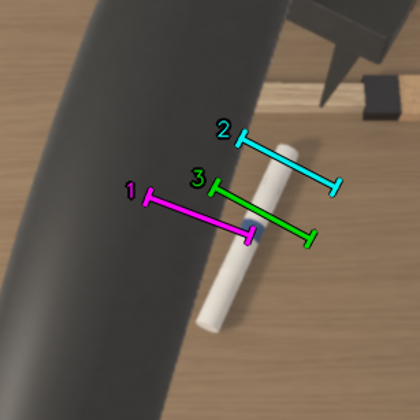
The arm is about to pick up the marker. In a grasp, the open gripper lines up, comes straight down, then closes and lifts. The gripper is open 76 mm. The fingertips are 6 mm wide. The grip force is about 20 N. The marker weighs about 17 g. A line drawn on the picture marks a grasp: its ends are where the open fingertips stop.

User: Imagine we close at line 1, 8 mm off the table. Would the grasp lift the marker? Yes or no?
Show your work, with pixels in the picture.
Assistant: Open fingertips: (148, 197) and (250, 235)
Way in: a finger hits the marker at (251, 229).
Answer: No
